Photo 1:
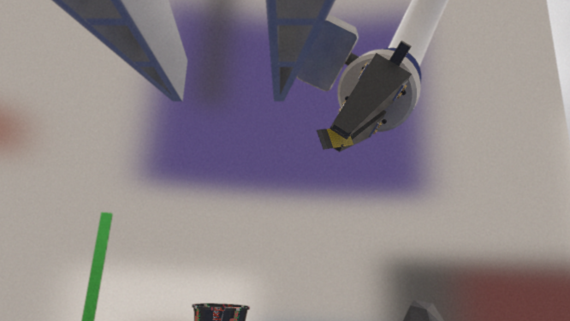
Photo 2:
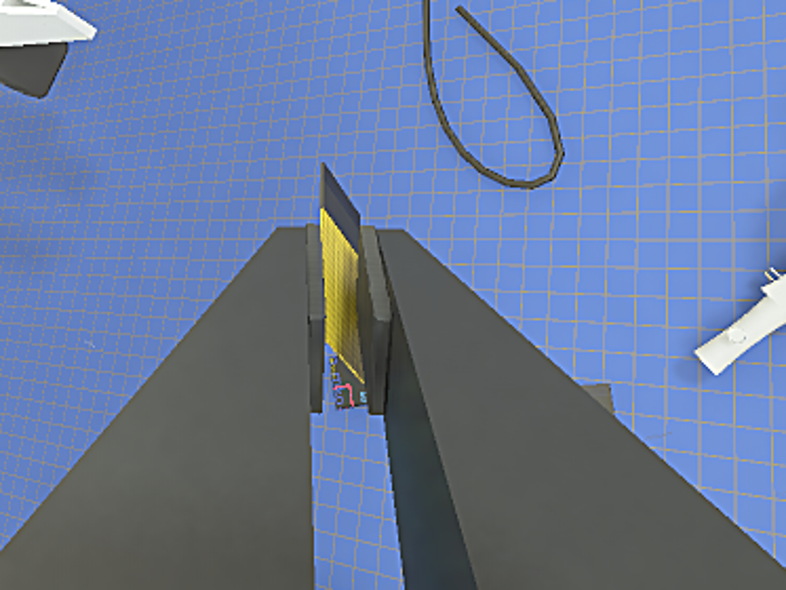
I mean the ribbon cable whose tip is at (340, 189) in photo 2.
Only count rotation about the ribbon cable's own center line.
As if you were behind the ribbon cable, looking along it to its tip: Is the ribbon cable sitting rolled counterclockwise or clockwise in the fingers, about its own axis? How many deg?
Counterclockwise, 28°
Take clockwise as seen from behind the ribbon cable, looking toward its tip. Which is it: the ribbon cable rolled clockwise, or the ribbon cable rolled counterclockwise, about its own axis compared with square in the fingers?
Counterclockwise
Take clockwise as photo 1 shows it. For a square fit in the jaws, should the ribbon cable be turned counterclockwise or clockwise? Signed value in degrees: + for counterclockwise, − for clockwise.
28
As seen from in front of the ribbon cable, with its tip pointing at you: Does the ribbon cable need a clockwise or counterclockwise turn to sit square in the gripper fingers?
Counterclockwise
